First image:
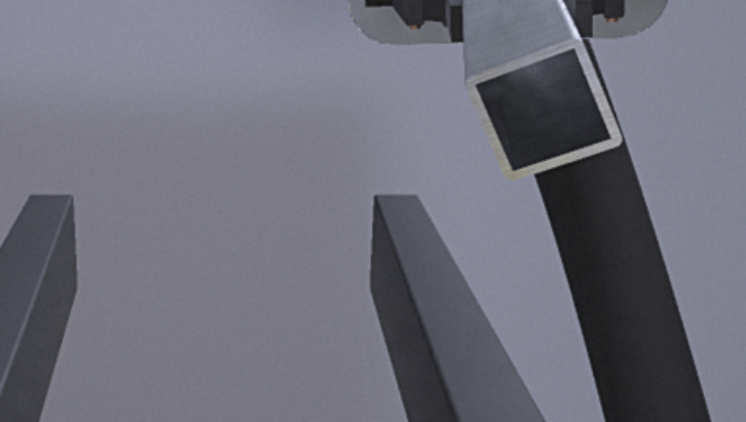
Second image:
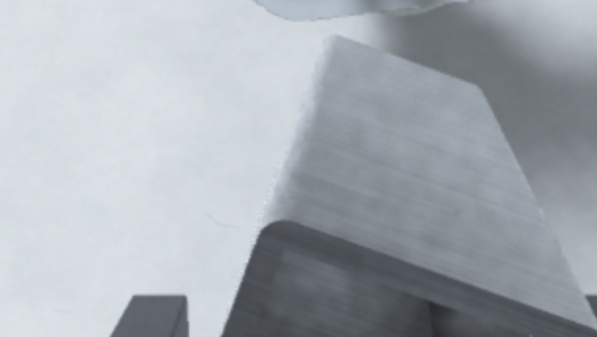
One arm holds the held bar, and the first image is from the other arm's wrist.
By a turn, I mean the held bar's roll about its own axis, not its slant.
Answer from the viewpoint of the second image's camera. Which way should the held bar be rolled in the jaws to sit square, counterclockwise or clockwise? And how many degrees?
counterclockwise, 20°
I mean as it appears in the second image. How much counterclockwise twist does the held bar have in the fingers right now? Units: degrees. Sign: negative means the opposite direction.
-20
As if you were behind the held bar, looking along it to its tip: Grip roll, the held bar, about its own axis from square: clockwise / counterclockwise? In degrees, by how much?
clockwise, 20°
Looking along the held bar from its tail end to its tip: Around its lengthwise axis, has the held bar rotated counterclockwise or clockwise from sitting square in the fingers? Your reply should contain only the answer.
clockwise
